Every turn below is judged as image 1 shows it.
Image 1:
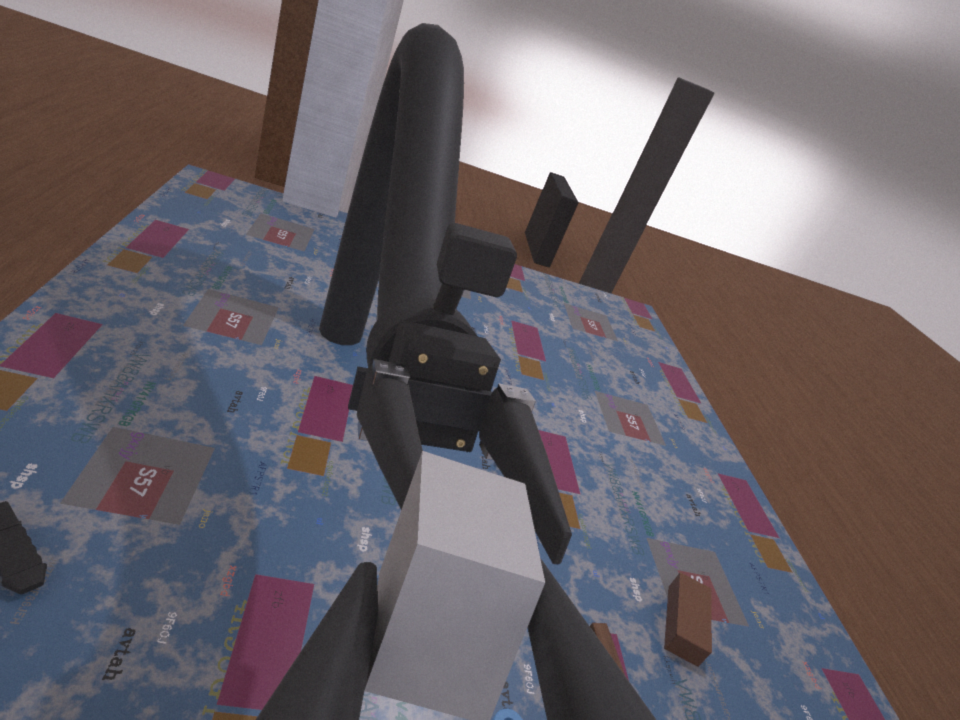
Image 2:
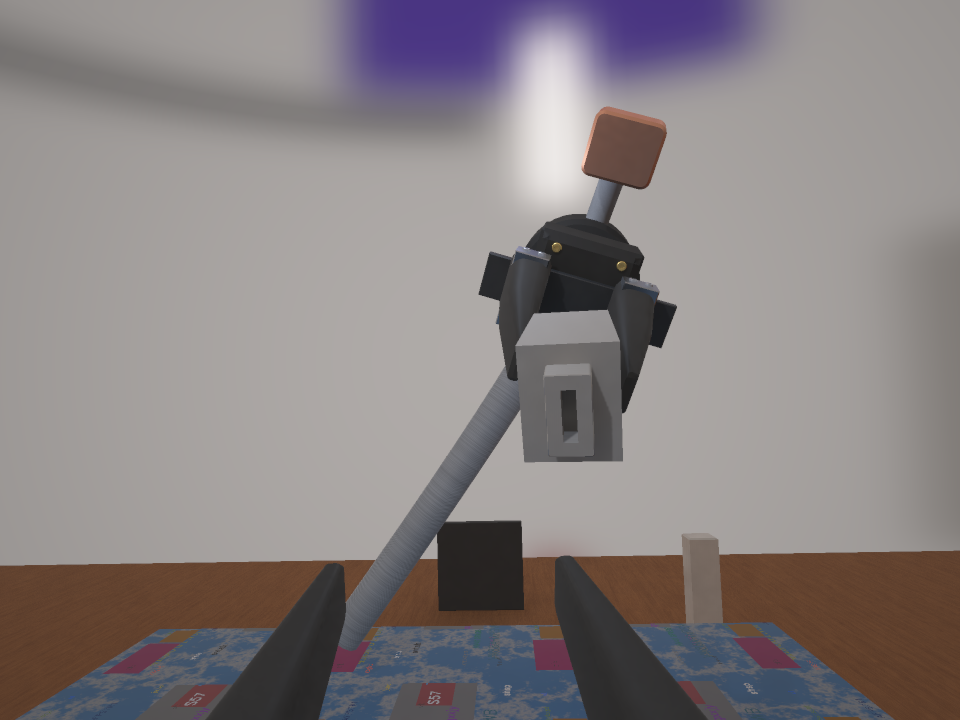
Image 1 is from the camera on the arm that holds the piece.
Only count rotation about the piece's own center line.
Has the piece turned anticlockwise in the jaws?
no
